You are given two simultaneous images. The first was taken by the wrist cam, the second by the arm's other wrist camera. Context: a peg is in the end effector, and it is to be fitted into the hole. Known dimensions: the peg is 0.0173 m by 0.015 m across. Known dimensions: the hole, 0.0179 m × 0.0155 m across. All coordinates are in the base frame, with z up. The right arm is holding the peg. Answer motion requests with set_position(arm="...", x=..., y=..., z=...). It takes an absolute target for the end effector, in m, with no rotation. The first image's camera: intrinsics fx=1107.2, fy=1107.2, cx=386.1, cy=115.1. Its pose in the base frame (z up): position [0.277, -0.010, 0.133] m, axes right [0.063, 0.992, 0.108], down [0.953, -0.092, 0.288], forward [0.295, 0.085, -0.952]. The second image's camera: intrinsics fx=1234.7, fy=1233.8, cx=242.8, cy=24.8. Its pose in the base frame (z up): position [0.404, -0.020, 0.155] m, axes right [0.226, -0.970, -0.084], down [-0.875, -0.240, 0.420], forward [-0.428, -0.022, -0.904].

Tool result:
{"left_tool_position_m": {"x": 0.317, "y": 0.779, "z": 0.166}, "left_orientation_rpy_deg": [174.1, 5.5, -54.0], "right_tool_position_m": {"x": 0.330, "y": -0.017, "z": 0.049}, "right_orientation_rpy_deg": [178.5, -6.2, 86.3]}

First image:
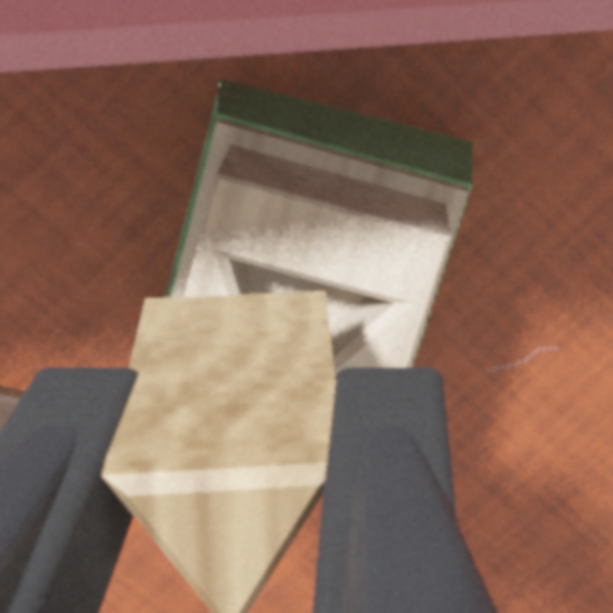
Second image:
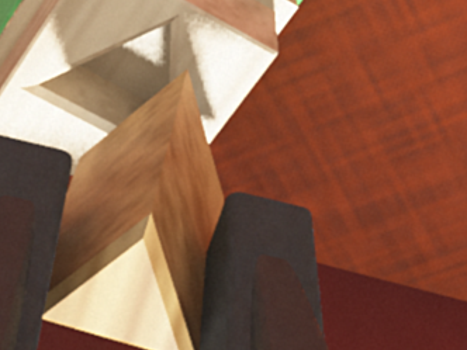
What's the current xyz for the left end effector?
{"x": 0.317, "y": 0.779, "z": 0.166}
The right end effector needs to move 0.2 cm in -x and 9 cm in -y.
set_position(arm="right", x=0.328, y=-0.107, z=0.049)
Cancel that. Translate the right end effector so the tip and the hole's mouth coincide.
set_position(arm="right", x=0.332, y=-0.011, z=0.045)
